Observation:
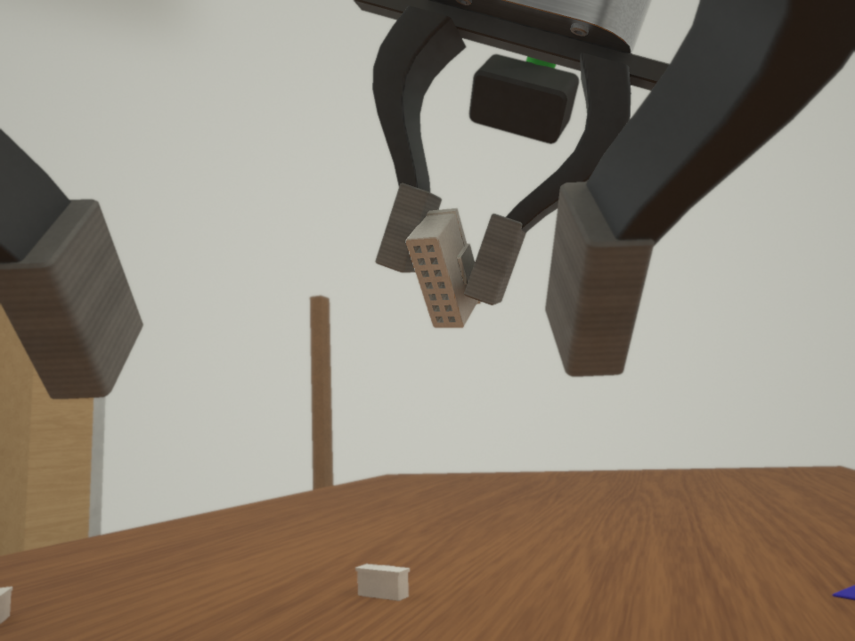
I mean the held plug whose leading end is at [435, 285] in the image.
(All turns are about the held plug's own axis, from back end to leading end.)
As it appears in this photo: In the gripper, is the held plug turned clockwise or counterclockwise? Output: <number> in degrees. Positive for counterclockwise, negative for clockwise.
25
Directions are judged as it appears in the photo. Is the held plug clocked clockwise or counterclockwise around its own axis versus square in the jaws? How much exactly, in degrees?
Counterclockwise, 25°
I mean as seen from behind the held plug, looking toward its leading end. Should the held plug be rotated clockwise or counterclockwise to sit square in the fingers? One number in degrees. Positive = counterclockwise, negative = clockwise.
25
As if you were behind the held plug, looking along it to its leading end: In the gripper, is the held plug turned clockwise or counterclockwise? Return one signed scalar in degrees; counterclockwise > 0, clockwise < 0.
-25
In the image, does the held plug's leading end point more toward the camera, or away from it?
Toward
